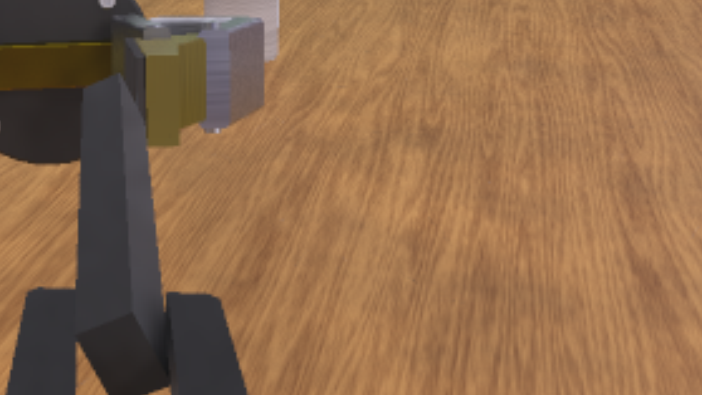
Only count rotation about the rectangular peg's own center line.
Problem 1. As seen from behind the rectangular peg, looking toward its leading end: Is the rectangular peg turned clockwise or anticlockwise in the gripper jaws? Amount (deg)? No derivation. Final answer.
28° anticlockwise
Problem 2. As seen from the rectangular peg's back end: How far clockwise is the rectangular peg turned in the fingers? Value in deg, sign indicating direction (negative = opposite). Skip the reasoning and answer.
-28
